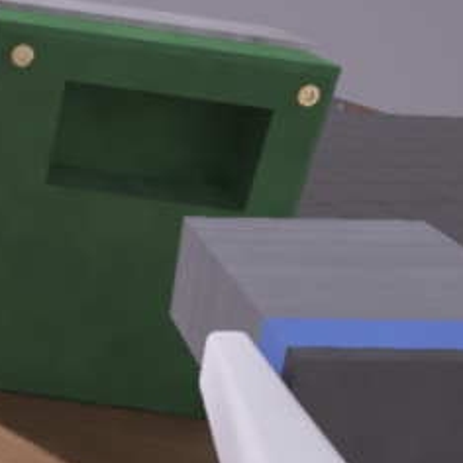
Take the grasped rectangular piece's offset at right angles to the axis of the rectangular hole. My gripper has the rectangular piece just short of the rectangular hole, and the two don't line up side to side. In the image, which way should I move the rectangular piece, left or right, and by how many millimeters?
Left, 12.2 mm
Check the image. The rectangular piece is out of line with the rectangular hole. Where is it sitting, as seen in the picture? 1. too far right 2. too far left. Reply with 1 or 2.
1
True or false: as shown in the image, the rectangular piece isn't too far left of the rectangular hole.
True
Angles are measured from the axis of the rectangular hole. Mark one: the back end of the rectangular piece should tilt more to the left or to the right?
left
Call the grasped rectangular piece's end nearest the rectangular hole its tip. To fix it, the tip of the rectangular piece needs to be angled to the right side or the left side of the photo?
It needs to be angled to the right side.
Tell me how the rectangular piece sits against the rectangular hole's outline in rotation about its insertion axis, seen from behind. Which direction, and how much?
Counterclockwise, 7 degrees
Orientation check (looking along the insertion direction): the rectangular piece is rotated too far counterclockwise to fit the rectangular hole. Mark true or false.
True
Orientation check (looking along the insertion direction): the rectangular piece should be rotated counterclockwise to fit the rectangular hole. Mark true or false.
False
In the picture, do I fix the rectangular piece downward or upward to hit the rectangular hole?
Fix it upward in the picture.
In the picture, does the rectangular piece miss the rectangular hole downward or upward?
It misses downward in the picture.
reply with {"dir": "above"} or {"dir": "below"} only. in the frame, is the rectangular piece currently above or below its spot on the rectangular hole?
{"dir": "below"}
